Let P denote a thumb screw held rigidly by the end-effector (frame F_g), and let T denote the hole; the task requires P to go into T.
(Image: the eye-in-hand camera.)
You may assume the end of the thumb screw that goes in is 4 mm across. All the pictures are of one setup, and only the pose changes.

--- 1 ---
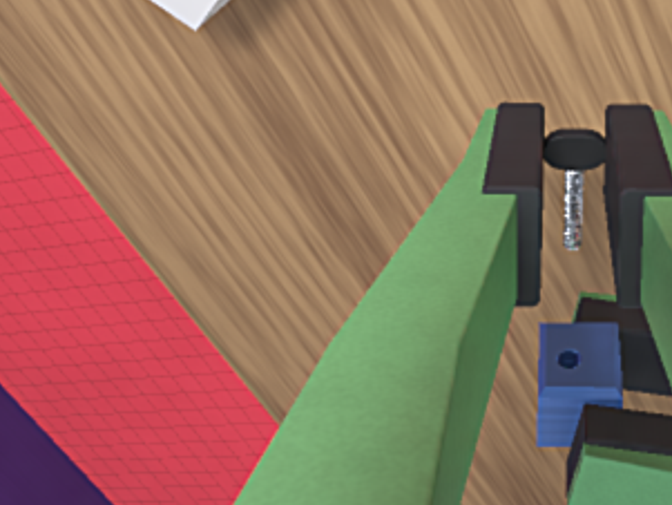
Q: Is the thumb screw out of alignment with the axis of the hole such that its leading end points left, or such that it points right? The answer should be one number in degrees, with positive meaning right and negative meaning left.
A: 0
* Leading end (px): [572, 243]
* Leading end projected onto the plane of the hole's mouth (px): [569, 345]

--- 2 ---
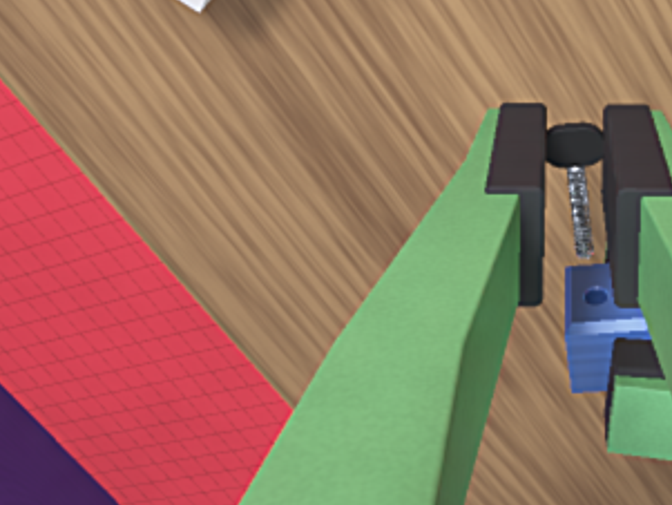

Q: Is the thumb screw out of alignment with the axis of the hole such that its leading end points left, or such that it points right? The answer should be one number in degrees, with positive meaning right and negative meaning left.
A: 0
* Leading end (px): [584, 252]
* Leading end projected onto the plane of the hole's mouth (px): [589, 293]

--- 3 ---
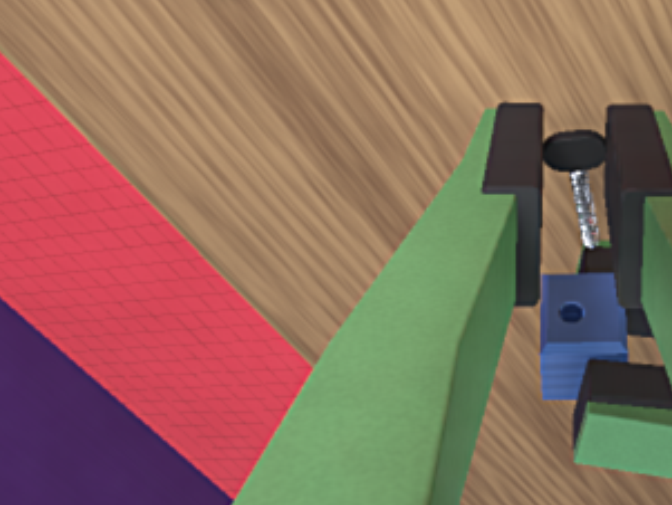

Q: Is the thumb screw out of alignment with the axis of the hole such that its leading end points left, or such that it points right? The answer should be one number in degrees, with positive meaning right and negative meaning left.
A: 7
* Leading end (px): [591, 240]
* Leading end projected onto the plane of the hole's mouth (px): [591, 286]

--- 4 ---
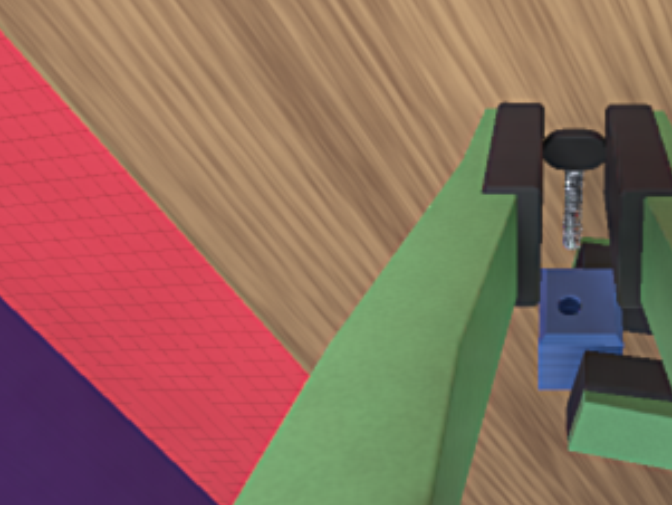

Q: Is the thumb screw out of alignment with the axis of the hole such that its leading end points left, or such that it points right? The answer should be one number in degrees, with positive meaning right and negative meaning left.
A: 0
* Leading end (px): [571, 243]
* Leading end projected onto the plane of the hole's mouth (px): [569, 305]

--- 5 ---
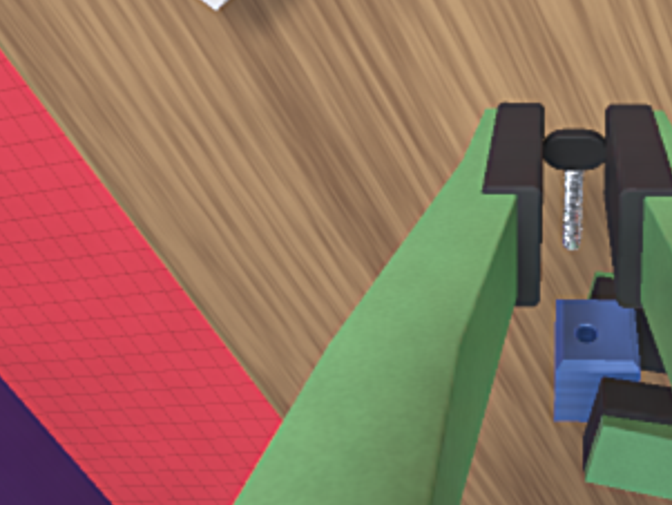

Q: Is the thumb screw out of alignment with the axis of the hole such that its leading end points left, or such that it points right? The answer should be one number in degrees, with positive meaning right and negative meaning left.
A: 0
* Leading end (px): [571, 243]
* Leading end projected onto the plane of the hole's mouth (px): [567, 334]

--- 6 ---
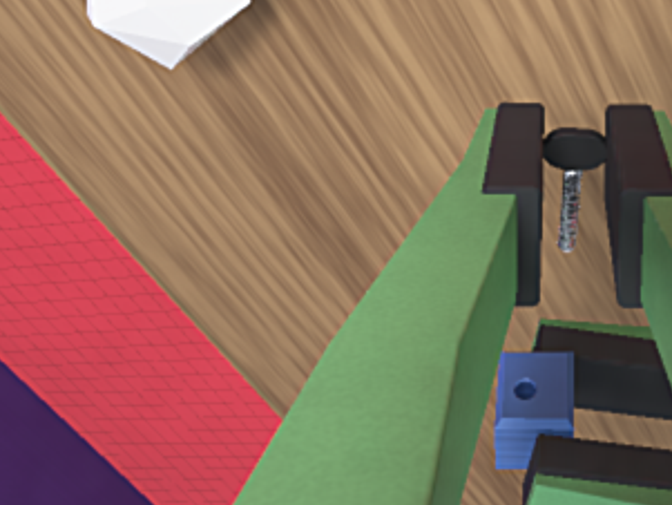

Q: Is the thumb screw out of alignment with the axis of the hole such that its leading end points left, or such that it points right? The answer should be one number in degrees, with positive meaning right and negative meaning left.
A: -3
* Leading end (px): [566, 244]
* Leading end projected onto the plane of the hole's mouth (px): [562, 392]
